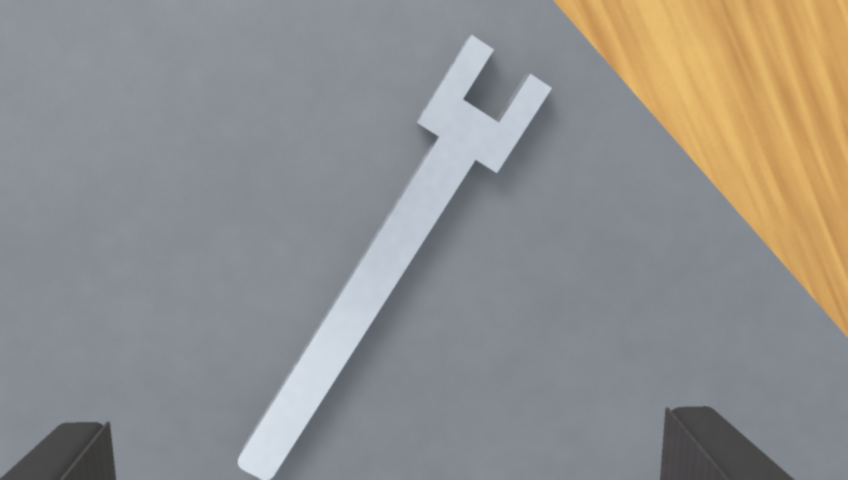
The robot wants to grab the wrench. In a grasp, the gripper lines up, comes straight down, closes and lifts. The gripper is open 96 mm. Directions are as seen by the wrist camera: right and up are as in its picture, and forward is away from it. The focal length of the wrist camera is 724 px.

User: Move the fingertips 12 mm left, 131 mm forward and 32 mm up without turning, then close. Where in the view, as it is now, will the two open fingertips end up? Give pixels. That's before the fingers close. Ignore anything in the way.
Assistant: (238, 261) and (508, 257)

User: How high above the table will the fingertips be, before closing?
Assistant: 2 mm

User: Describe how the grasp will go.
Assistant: It's held firmly, and lifts cleanly.

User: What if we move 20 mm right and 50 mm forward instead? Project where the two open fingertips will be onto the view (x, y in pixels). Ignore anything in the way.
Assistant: (284, 406) and (675, 396)

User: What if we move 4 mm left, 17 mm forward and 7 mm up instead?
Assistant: (133, 406) and (616, 394)

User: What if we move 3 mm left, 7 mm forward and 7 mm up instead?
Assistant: (116, 419) and (635, 406)

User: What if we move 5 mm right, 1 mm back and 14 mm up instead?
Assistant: (142, 393) and (692, 380)

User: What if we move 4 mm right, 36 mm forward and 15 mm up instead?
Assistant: (201, 350) and (624, 341)

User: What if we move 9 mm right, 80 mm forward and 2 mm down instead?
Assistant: (267, 387) and (602, 379)
